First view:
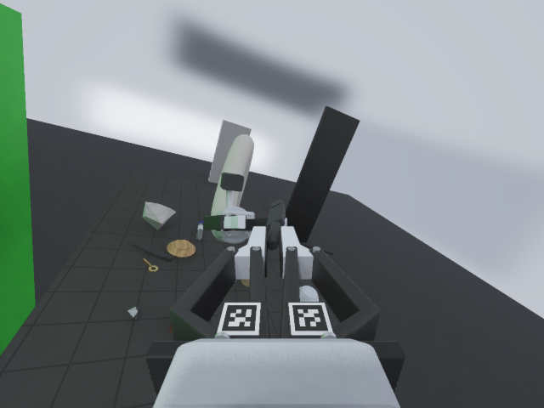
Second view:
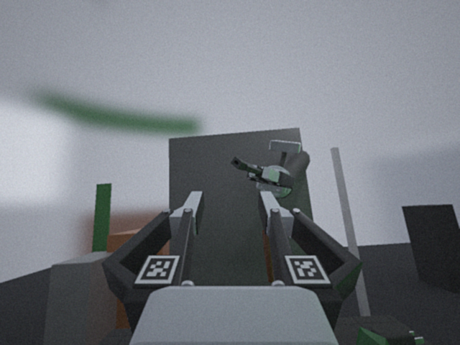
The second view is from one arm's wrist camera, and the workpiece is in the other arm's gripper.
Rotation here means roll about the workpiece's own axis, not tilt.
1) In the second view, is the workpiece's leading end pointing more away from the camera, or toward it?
Toward

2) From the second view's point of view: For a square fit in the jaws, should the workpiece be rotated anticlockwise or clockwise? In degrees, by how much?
28° anticlockwise
